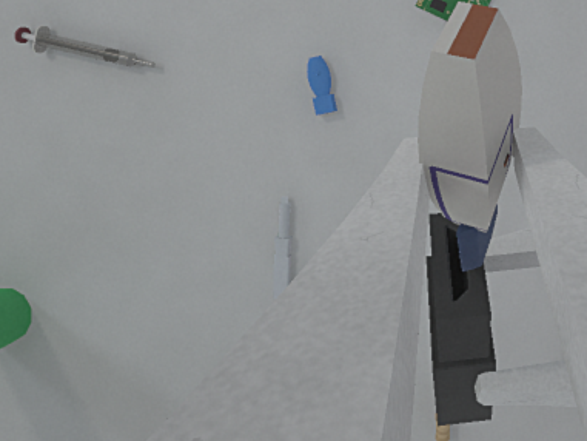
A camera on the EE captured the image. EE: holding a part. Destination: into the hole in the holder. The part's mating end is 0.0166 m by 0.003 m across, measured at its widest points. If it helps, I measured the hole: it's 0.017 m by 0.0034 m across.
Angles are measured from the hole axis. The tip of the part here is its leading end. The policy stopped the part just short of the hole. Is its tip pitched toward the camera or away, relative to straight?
Its tip is pitched away from the camera.

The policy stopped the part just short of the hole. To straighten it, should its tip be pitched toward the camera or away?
Its tip should be pitched toward the camera.

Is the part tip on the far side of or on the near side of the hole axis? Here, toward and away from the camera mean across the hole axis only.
Far side

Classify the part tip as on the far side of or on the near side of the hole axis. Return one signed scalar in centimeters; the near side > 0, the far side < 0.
-0.23

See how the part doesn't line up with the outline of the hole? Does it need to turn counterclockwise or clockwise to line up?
counterclockwise

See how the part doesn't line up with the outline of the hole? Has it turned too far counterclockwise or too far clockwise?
clockwise

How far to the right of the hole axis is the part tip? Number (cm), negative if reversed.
0.54

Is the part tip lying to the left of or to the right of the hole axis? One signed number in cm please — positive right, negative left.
0.54

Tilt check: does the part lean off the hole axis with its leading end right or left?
Right

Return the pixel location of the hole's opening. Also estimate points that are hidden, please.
(457, 260)

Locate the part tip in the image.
(483, 248)

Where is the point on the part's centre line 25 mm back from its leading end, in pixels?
(478, 184)

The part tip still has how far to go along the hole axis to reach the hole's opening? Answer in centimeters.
0.08 cm

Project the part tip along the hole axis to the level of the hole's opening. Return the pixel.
(483, 250)
